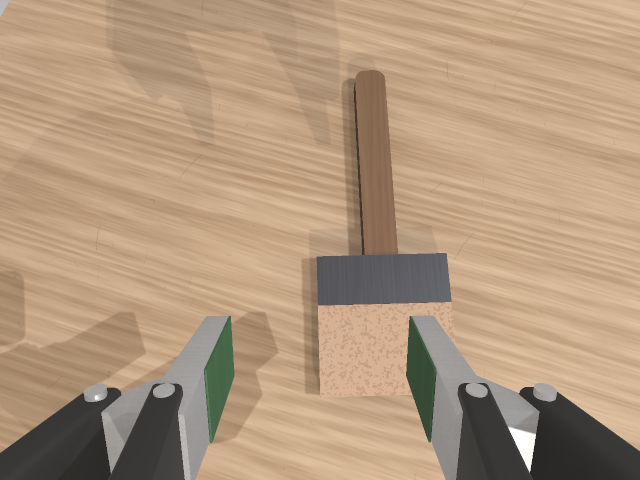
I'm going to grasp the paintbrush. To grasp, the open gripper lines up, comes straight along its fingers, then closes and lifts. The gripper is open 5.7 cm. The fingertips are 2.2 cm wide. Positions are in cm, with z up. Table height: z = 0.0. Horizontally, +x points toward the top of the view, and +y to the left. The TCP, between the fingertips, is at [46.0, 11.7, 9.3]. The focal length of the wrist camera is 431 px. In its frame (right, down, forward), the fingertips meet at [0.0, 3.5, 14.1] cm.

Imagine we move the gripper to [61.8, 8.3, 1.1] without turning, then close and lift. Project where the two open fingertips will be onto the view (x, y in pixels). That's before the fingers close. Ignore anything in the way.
[327, 76] and [422, 76]

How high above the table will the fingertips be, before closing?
1.1 cm

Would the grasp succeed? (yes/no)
yes

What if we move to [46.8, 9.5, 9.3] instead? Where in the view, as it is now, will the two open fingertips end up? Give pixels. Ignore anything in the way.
[300, 321] and [472, 320]

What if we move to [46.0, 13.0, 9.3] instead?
[192, 346] and [367, 346]

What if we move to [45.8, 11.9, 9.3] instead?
[225, 353] and [400, 352]

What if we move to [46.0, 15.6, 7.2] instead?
[139, 347] and [291, 347]

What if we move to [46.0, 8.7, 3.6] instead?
[322, 348] and [448, 347]

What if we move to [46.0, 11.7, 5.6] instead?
[250, 347] and [389, 347]

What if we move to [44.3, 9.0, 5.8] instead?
[316, 392] and [461, 392]

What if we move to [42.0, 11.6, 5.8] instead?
[247, 455] and [397, 455]
